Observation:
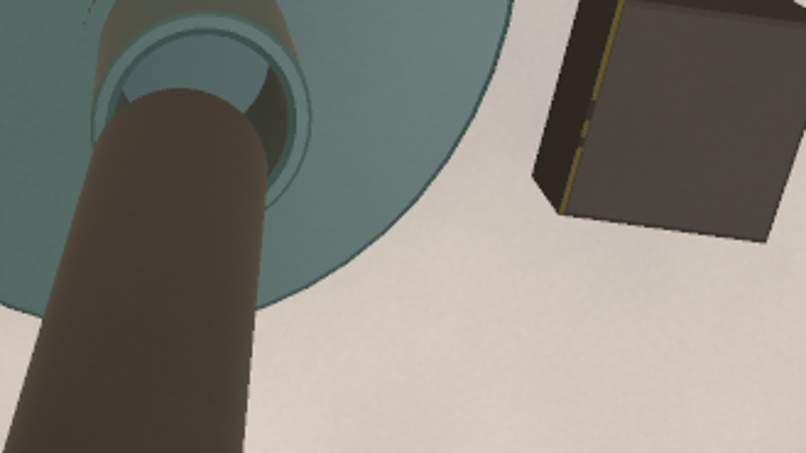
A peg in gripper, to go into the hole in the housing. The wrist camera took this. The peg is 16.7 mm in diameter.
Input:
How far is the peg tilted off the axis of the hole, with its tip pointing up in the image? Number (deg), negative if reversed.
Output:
7
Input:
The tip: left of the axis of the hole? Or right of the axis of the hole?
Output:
Left
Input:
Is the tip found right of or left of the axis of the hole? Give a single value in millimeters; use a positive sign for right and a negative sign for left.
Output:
-2.1
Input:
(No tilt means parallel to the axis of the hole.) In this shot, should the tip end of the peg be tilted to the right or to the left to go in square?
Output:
It should be tilted to the left.
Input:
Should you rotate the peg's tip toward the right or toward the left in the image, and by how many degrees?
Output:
Toward the left, 4°
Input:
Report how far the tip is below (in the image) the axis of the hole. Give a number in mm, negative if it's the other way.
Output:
2.7
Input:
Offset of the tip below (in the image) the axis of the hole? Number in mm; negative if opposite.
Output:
2.7
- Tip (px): (177, 176)
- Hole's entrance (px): (200, 127)
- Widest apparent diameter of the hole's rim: 181 px
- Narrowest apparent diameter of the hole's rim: 171 px
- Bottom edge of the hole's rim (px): (194, 213)
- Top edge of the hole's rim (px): (206, 36)
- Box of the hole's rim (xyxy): [113, 36, 288, 213]
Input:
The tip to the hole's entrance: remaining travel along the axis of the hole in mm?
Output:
Unclear when looking along the axis: roughly 4 to 25 mm. A look from the side would settle it.
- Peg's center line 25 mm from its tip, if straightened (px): (182, 253)
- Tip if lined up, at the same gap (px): (202, 147)
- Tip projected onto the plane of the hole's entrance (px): (176, 154)
